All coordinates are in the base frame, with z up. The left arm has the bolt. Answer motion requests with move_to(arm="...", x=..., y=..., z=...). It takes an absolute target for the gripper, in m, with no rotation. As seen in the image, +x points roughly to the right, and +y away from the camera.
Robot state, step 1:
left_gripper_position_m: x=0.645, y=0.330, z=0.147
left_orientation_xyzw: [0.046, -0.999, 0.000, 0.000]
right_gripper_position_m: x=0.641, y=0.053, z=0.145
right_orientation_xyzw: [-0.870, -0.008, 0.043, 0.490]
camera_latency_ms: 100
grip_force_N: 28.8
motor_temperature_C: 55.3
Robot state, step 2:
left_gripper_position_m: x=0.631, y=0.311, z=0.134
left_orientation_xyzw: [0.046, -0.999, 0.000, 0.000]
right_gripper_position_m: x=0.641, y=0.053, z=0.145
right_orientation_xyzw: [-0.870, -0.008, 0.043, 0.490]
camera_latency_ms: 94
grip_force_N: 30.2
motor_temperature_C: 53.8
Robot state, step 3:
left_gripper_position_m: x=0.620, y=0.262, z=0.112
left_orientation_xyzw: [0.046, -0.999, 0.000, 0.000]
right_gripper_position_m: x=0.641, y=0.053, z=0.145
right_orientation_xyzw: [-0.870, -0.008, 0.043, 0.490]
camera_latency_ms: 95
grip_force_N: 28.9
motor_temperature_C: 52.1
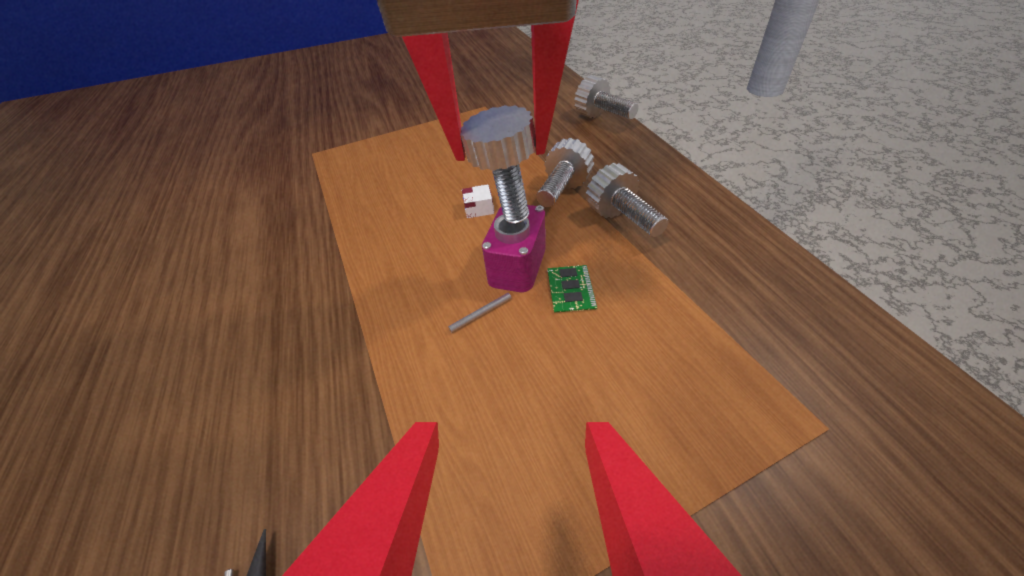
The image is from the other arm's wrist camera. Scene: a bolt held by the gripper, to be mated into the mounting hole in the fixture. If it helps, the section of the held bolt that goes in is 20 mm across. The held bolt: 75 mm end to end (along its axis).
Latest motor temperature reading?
52.1 C
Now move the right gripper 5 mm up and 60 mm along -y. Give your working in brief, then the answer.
Now at x=0.641, y=0.053, z=0.145
Move by x=0.000, y=-0.060, z=0.005
x: 0.641 + 0.000 = 0.641
y: 0.053 - 0.060 = -0.007
z: 0.145 + 0.005 = 0.150
Answer: move_to(arm="right", x=0.641, y=-0.007, z=0.150)
